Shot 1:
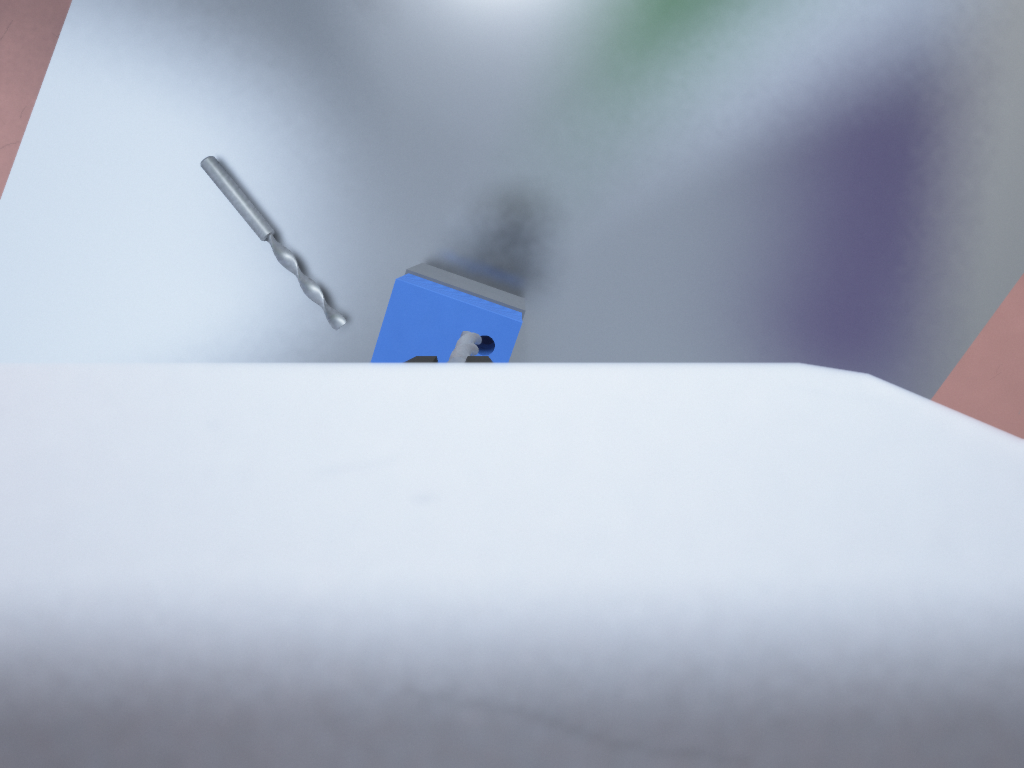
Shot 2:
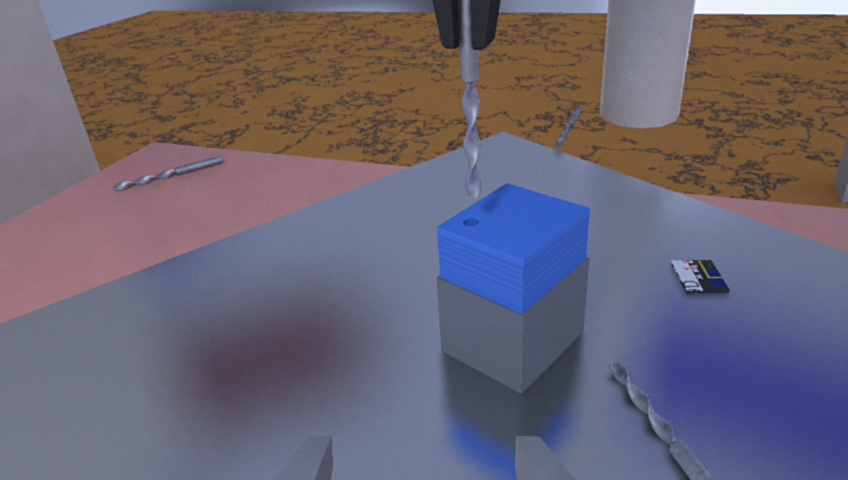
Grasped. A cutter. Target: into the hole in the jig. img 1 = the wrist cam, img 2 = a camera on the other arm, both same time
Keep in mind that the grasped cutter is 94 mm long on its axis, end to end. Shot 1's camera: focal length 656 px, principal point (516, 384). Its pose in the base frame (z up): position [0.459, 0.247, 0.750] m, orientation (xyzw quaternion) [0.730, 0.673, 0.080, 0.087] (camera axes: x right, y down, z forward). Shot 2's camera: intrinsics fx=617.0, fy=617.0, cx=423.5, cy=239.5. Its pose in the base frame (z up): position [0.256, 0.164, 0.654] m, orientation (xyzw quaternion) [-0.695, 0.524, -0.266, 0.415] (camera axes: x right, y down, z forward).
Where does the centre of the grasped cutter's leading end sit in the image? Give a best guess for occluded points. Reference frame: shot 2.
(473, 195)

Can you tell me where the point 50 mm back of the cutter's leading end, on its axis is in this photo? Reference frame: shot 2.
(470, 85)

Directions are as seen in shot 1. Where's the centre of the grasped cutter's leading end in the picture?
(471, 337)

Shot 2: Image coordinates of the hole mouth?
(470, 222)

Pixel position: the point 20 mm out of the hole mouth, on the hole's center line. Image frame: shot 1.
(481, 355)

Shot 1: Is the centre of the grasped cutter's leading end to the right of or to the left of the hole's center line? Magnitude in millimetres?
Left, 4 mm

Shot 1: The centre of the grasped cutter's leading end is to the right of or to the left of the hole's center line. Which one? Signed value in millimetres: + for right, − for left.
-4

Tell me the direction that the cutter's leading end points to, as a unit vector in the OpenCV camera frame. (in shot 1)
[0.00, -0.24, 0.97]

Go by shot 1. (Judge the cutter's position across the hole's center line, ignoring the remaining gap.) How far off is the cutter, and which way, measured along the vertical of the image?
6 mm toward the top

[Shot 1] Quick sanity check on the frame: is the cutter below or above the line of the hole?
Above

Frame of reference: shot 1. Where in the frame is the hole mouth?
(484, 345)

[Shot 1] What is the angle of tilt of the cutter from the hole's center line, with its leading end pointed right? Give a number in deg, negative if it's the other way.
0

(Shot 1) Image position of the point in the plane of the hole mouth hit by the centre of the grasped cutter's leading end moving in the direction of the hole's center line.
(474, 329)

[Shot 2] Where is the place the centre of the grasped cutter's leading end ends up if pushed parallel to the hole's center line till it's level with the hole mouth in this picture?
(474, 229)

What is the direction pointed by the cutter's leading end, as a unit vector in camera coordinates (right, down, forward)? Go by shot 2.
[0.07, 0.86, 0.51]

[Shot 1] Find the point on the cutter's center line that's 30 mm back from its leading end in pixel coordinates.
(464, 354)
